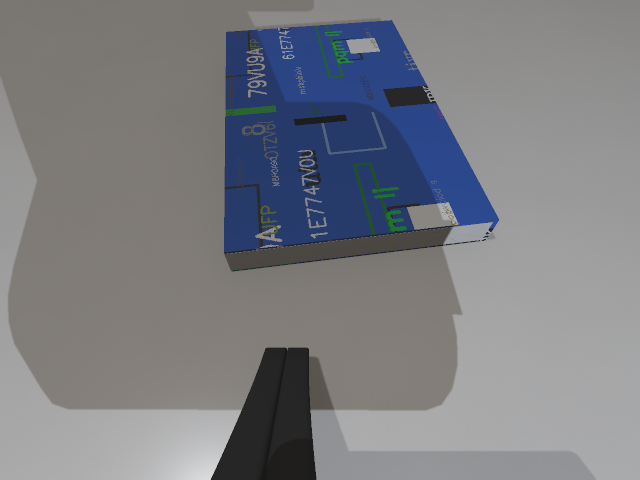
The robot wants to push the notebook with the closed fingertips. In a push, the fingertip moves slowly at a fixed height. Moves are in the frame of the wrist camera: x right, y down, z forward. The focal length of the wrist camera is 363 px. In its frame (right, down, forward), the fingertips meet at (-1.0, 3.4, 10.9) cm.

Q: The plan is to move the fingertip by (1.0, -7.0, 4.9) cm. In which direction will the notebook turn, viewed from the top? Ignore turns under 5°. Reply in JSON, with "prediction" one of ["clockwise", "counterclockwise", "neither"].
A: {"prediction": "neither"}

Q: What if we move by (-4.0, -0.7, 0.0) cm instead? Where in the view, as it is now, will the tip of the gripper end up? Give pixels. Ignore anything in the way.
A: (154, 329)
